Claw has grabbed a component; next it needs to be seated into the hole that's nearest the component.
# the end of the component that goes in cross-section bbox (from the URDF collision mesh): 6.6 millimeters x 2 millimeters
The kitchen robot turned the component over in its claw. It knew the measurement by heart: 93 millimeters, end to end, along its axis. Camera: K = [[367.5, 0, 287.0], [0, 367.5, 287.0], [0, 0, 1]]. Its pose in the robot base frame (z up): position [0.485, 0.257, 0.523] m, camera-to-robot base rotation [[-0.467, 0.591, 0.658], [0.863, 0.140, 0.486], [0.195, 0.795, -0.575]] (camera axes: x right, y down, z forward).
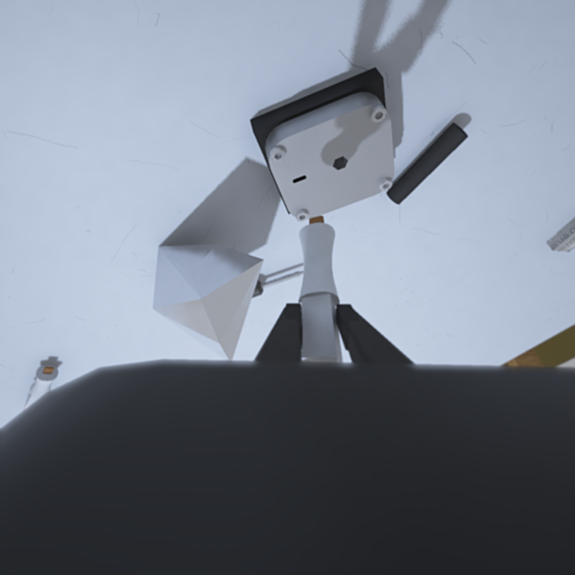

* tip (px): (316, 218)
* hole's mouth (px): (299, 179)
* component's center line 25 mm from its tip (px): (317, 263)
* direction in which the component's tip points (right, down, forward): [0.02, -0.83, 0.55]
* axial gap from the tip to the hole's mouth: 26.5 mm
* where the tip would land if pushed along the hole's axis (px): (303, 180)
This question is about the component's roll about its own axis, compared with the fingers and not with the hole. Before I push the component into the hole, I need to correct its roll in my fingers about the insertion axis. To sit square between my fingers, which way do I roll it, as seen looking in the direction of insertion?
Clockwise
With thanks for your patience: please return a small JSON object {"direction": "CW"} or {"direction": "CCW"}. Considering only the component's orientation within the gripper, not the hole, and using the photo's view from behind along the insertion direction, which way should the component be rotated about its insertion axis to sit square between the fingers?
{"direction": "CW"}
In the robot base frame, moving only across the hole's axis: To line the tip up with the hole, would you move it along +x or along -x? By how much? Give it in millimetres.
0.1 mm +x
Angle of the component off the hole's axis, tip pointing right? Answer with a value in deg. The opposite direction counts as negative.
12.6
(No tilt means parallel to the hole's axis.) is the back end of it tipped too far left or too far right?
left
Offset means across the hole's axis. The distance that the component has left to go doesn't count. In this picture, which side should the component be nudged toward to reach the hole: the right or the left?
It should be nudged toward the left.
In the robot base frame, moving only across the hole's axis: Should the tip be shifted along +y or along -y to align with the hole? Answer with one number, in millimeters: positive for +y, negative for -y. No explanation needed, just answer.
-2.1
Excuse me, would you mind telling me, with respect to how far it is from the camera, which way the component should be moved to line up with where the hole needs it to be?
Nearer the camera
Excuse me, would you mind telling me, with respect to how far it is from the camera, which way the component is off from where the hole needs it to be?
Too far from the camera
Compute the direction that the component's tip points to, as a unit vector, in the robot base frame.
[-0.14, 0.17, -0.98]
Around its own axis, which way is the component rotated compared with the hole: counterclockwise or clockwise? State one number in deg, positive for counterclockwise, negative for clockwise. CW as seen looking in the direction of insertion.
1.3
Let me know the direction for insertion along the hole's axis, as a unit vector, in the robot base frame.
[0.00, 0.00, -1.00]
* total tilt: 12.7°
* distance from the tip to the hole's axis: 2.1 mm
